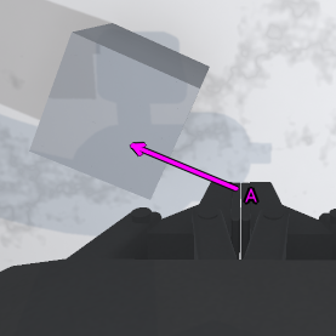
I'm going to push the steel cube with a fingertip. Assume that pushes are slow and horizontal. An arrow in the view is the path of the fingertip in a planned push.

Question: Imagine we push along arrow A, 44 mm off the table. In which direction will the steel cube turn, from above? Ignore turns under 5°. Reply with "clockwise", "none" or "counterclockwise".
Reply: clockwise
